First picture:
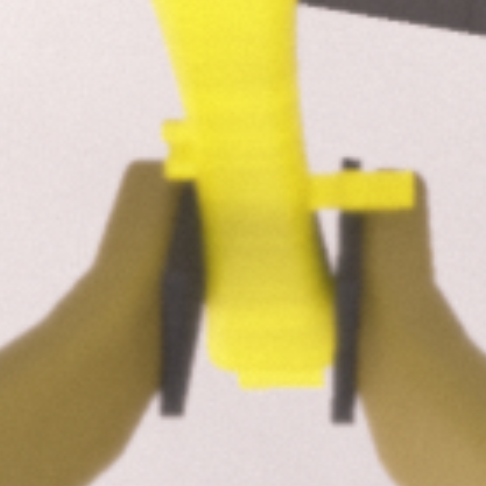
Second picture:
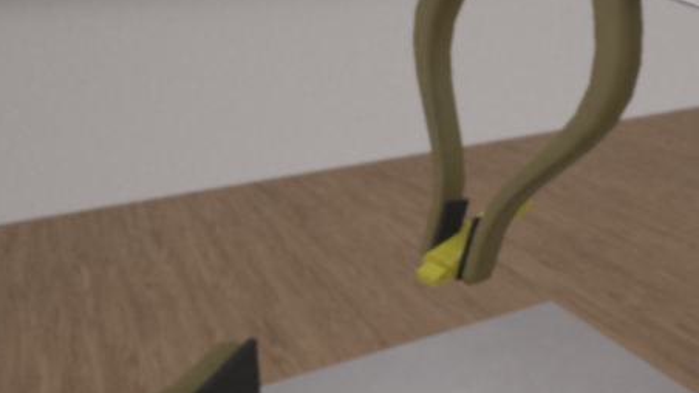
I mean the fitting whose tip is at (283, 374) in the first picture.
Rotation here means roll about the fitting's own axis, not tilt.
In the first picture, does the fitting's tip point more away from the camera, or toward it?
Away
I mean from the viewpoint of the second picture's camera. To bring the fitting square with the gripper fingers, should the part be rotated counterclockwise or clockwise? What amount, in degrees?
0°
